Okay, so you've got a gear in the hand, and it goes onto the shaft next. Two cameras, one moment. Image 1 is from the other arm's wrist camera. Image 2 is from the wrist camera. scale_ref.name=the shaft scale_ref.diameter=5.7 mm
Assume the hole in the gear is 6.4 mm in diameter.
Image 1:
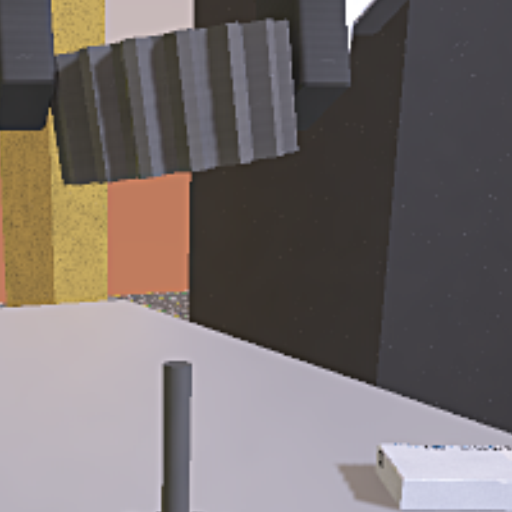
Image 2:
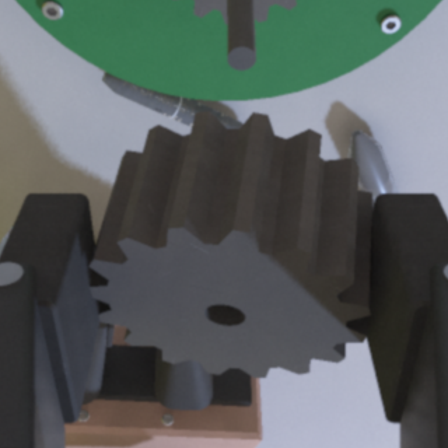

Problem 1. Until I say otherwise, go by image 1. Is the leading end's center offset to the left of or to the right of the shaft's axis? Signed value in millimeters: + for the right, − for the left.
-0.2
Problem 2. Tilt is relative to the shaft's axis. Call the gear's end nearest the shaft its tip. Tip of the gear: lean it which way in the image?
Left
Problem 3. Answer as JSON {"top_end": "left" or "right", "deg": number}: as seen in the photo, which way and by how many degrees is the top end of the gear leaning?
{"top_end": "left", "deg": 8}
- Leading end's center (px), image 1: (179, 167)
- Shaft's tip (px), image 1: (177, 363)
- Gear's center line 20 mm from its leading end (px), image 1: (165, 48)
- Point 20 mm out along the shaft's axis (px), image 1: (179, 260)
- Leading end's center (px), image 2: (242, 207)
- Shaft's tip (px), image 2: (241, 58)
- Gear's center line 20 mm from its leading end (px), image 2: (225, 309)
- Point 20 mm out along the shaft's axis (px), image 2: (243, 132)
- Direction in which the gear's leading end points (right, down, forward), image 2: [0.14, -0.83, 0.54]
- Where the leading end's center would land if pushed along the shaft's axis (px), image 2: (239, 61)
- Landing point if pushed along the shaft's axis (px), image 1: (176, 364)
